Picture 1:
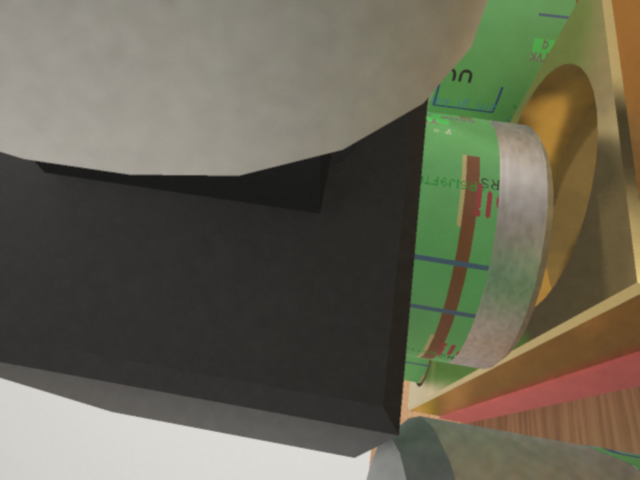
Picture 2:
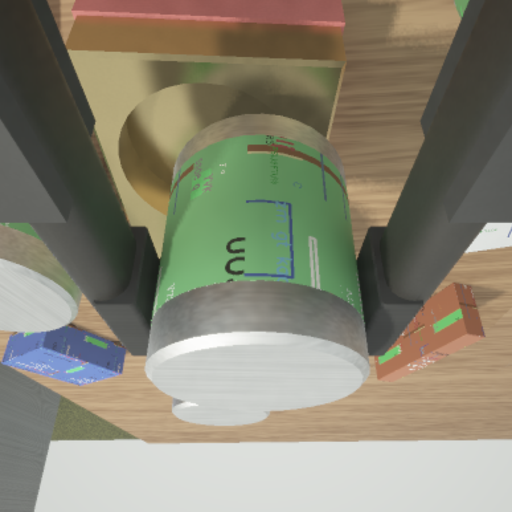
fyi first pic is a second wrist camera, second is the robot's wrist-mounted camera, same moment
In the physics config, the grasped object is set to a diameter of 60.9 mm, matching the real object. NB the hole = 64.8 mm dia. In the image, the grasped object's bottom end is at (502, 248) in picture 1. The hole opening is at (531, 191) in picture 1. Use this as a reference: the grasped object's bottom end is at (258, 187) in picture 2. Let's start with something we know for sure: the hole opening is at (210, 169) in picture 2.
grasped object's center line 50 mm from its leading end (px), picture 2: (257, 309)
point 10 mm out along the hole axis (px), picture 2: (208, 190)
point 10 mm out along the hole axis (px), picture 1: (493, 186)
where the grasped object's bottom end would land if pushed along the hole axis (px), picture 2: (258, 172)
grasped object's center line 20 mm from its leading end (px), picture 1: (423, 236)
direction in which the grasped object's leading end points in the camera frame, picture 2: [0.01, -0.89, 0.46]
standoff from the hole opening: 7 mm
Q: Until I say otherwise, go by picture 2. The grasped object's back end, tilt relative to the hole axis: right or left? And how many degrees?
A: 0°
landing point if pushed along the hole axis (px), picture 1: (532, 252)
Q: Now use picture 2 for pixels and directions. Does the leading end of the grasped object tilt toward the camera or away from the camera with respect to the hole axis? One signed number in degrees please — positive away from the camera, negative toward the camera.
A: 0
